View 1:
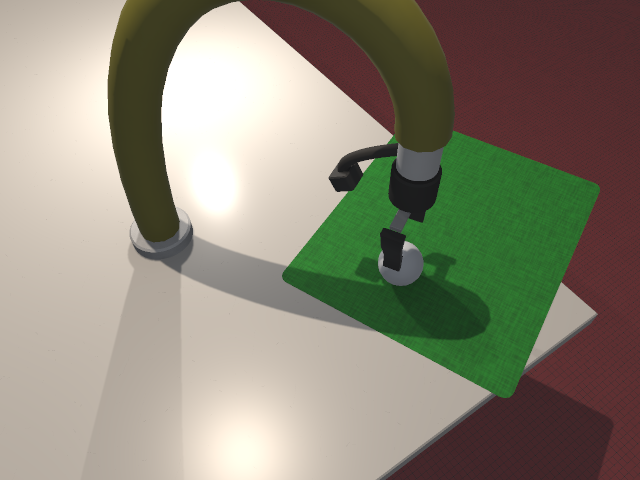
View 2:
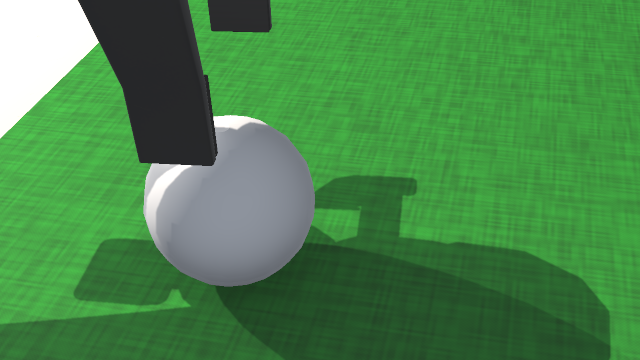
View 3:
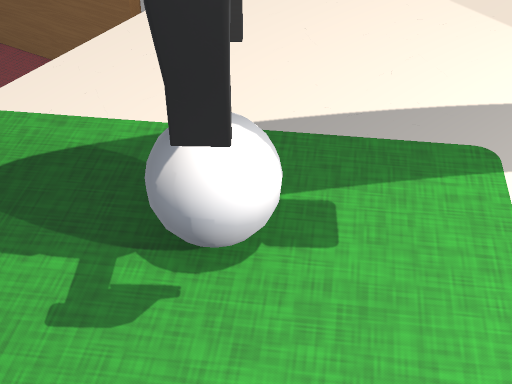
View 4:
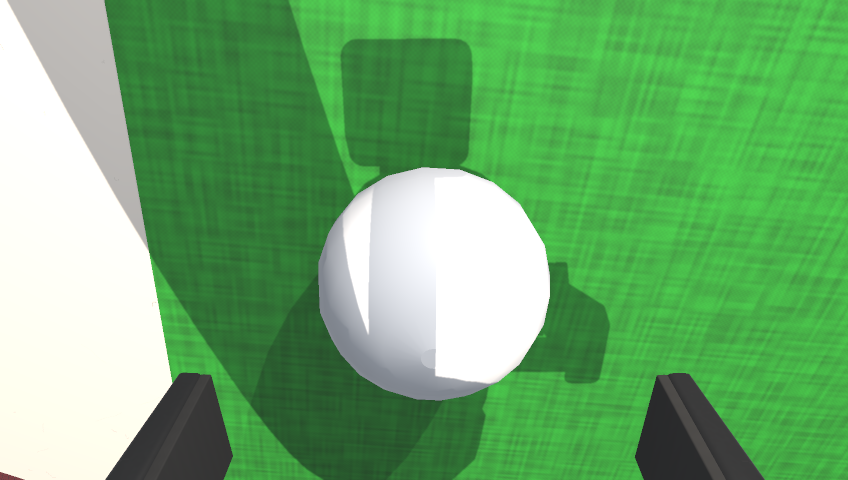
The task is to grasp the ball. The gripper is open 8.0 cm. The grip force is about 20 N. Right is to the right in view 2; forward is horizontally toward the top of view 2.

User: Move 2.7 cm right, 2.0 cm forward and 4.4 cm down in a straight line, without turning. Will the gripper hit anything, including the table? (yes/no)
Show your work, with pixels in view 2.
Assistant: Path of the gripper's tip: [214, 85] to [303, 160]
Height above the table: 7.8 cm to 3.3 cm
After 3.8 cm, a finger hits the ball at [223, 202].
Answer: yes
